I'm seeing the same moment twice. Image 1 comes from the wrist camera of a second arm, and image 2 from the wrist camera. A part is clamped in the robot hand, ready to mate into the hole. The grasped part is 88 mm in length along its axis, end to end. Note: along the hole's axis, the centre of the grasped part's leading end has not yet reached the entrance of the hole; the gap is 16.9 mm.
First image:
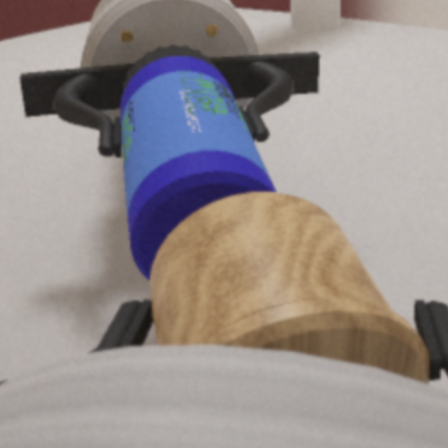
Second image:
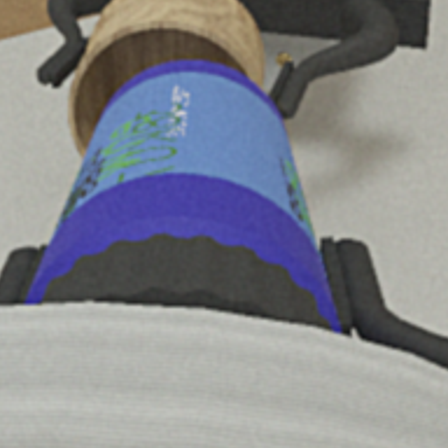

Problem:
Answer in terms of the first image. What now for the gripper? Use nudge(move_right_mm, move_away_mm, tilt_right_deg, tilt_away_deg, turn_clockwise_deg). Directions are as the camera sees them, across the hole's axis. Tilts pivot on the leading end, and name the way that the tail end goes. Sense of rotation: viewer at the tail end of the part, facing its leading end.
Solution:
nudge(6.7, 0.4, 0, 4, 0)
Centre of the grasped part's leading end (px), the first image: [212, 244]
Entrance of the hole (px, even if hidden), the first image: [253, 281]
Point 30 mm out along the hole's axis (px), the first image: [229, 210]
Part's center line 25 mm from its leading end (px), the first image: [196, 188]
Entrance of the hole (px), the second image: [165, 117]
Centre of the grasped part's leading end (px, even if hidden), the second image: [191, 150]
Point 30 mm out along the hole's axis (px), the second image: [154, 176]
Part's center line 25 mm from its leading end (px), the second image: [188, 200]
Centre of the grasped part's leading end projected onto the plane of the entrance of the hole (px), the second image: [194, 119]
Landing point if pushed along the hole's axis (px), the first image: [223, 288]
